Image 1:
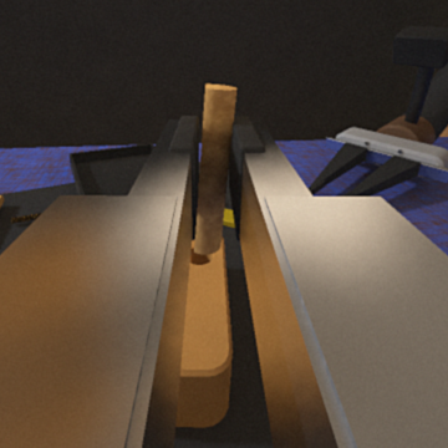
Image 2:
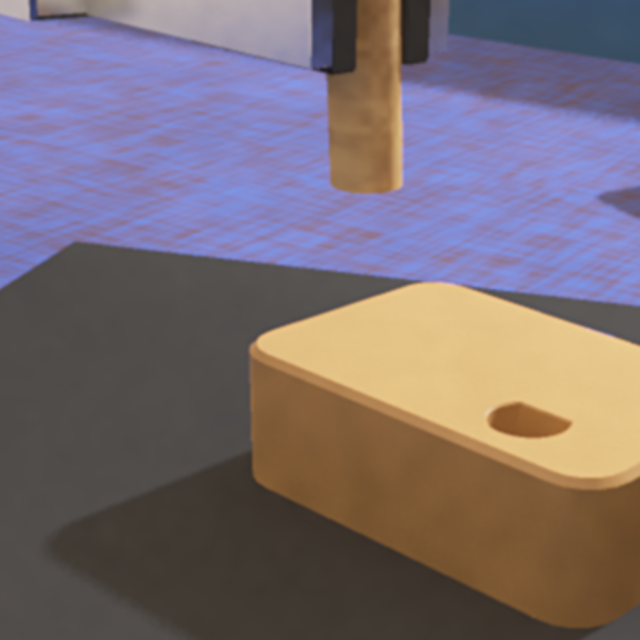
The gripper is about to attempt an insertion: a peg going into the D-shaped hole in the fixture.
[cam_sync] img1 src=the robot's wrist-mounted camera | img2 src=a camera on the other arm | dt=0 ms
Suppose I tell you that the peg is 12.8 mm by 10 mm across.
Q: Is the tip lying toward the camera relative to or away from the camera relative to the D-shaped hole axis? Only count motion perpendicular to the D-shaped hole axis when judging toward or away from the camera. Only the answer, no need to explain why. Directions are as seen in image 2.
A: away
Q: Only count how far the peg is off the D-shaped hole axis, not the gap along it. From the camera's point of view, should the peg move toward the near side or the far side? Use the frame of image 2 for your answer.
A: Toward the near side.
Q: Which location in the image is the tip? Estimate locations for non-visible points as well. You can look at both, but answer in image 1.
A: (204, 243)
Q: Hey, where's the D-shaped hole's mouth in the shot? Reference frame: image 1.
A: (199, 255)
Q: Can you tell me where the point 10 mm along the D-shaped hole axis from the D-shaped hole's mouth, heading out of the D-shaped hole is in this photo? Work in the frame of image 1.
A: (199, 239)
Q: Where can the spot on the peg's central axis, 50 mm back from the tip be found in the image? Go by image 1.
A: (214, 114)
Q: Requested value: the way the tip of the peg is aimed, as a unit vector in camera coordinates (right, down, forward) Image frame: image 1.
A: [-0.08, 0.95, 0.31]
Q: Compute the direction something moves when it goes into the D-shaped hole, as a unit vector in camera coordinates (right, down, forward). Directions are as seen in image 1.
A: [-0.04, 0.95, 0.32]
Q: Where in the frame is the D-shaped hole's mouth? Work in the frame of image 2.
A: (528, 419)
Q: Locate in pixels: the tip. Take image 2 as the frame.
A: (366, 183)
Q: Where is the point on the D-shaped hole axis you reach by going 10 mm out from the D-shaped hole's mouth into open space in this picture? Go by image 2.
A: (531, 365)
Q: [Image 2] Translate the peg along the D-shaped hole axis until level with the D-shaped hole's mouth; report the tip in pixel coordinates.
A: (365, 361)
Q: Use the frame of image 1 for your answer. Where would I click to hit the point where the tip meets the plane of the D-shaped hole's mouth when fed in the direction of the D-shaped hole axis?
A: (201, 313)
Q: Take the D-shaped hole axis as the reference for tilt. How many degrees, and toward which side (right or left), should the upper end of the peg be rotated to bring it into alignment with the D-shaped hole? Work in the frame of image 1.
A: 2° to the left
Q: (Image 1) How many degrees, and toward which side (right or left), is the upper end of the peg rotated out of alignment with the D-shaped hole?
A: 2° to the right
